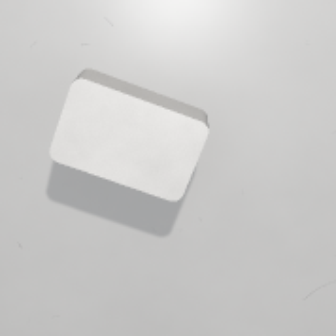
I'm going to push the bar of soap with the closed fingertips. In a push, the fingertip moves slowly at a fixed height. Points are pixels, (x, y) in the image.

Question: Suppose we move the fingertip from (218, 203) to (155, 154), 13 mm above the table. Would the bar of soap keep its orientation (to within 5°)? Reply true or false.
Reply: true
